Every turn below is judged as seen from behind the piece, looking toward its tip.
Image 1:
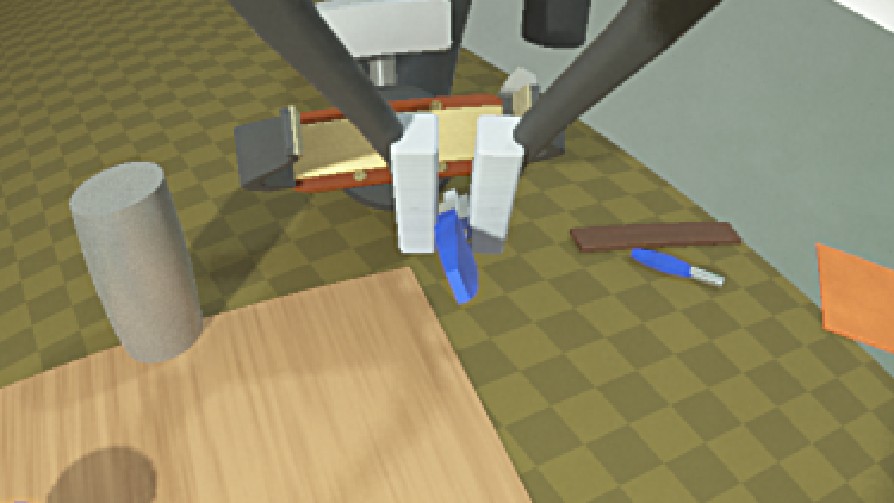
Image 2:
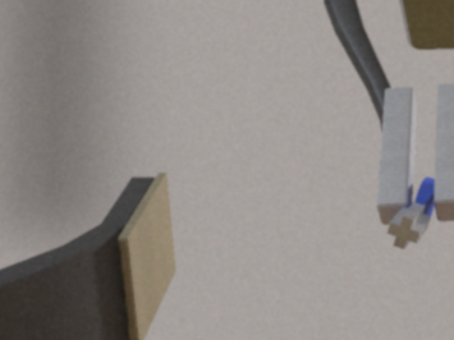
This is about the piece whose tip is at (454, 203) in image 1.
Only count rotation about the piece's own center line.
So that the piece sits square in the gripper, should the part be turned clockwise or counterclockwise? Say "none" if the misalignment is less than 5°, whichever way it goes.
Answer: Clockwise
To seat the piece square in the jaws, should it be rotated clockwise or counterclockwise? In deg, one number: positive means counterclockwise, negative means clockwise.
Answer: -22
